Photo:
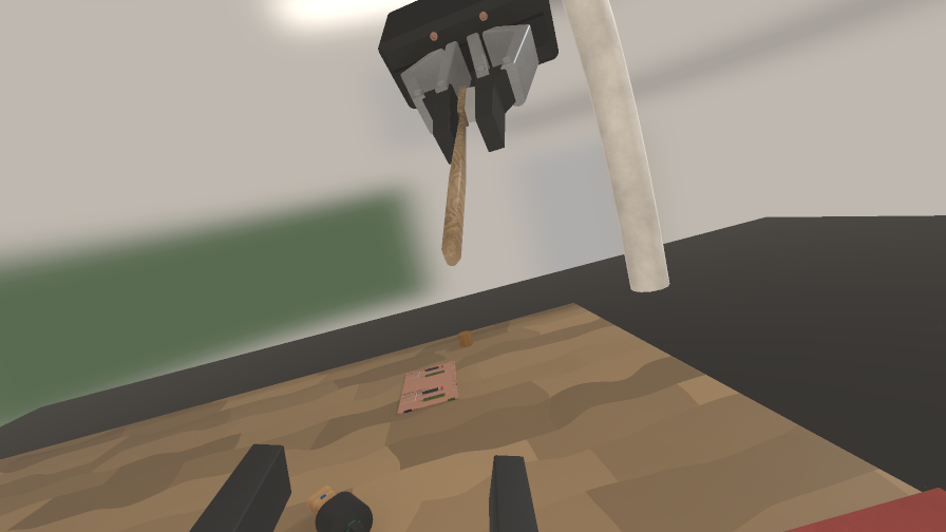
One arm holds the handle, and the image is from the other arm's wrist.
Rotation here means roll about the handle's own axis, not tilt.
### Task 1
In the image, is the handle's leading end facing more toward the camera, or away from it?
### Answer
Toward
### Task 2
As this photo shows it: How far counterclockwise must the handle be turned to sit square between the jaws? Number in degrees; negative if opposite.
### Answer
8.0
